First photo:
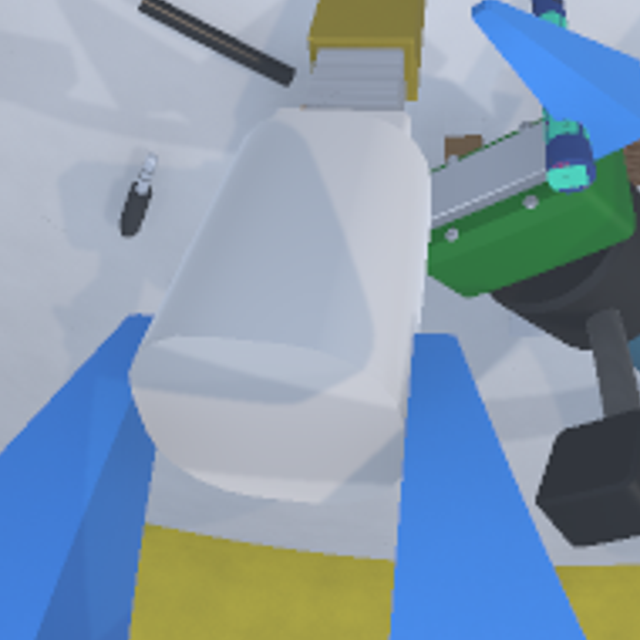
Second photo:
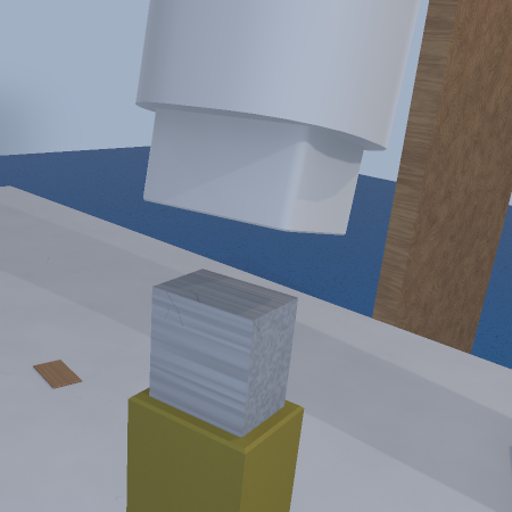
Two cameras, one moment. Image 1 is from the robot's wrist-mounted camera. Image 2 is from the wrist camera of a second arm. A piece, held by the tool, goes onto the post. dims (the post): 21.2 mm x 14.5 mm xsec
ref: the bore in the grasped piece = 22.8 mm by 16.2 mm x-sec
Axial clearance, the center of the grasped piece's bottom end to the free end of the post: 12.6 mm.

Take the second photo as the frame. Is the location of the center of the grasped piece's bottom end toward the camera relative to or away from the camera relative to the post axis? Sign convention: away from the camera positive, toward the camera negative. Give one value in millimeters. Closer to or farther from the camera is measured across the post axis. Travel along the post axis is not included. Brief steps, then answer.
The second photo: leading end at (245, 217), post at (225, 292)
The first photo: leading end at (345, 154), post at (352, 129)
Let g be the gap along the axis, d the offset away from the second photo's camera, and s the offset to the right in the second photo
s ≈ 2.4 mm
In the second photo it looks 13.0 mm out along the axis: 0.94 g + 0.35 d = 13.0
In the first photo it looks 5.6 mm out along the axis: 0.68 g - 0.51 d - 0.53 s = 5.6
Solving: g = 12.6 mm, d = 3.3 mm
Final answer: 3.3

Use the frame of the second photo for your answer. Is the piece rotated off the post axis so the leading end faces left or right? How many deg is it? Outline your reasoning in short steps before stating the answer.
Leading end at (245, 217)
30 mm back along its center line: (278, 32)
If it were straight, that would be at (261, 25)
The difference has a component of 18.3 px right
At about 6.36 px/mm, that's 18.3 / 6.36 = 2.9 mm
Its tail end leans asin(2.9 / 30) = 6° that way, so its leading end points left
Final answer: 6° left

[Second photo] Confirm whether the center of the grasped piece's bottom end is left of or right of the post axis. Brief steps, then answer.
Leading end at (245, 217), post at (225, 292)
Gap along the axis ≈ 12.6 mm
Pushed straight on, it lands at (239, 286)
Its miss has a component of 13.3 px right
Scale that way ≈ 5.63 px/mm
Offset = 13.3 / 5.63 = 2.4 mm
Final answer: right

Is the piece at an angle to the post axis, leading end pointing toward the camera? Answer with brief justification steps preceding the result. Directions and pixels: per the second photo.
If it were straight, the piece would be seen about 76° from end-on
It's seen about 87° from end-on
Its tail end leans 87 - 76 = 11° away from the camera, so its leading end points toward the camera
Final answer: yes
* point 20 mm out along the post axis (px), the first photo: (342, 191)
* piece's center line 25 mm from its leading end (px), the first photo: (325, 222)
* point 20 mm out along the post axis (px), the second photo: (234, 176)
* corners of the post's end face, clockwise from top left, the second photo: (152, 286), (202, 268), (298, 297), (252, 320)
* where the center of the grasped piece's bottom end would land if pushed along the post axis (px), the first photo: (351, 116)
